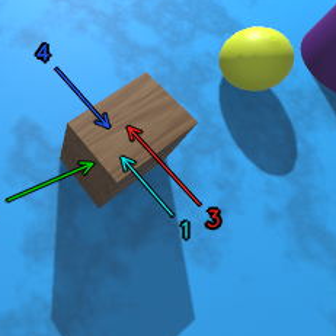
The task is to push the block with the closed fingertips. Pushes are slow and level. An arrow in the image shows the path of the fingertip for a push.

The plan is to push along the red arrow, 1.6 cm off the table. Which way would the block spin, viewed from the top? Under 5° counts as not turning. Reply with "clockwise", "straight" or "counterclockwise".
counterclockwise
